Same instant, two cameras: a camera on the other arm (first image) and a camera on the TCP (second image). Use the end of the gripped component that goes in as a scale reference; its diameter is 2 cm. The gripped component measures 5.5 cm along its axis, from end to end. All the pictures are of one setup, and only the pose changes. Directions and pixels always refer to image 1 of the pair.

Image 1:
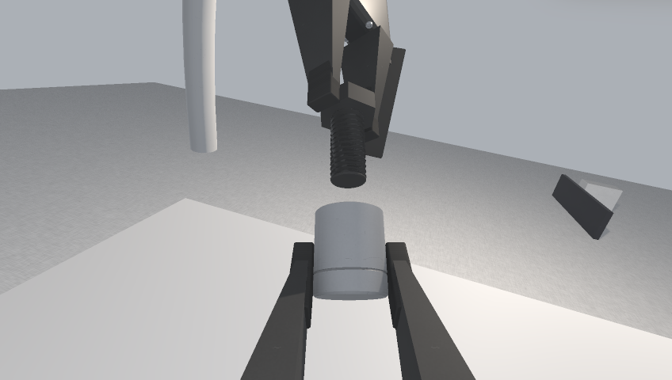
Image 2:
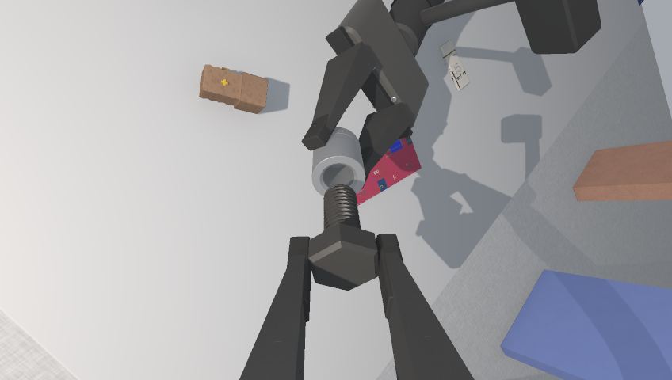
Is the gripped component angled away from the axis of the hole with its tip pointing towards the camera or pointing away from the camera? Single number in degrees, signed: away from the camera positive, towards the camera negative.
0
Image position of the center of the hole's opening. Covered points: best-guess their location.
(348, 213)

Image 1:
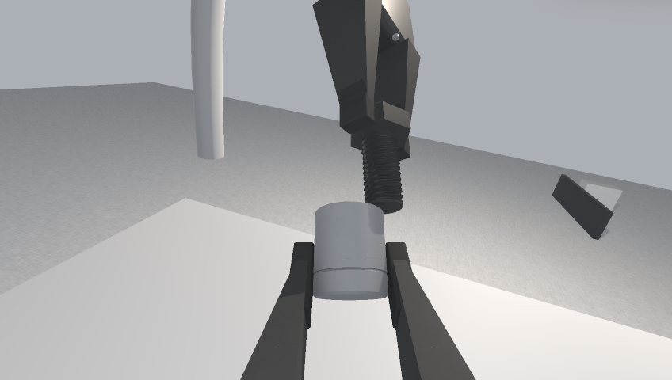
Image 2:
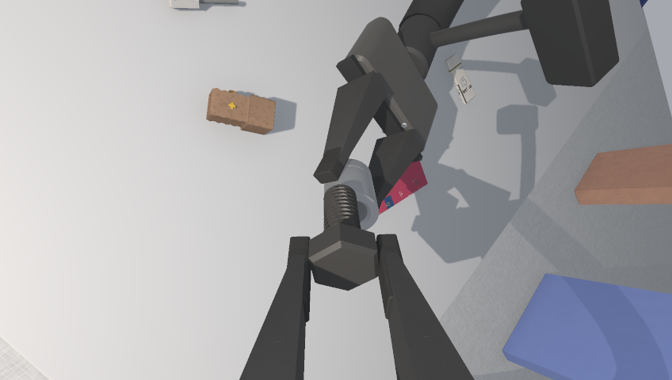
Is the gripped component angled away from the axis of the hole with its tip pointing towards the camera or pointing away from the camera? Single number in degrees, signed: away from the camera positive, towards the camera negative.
0
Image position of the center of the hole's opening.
(348, 213)
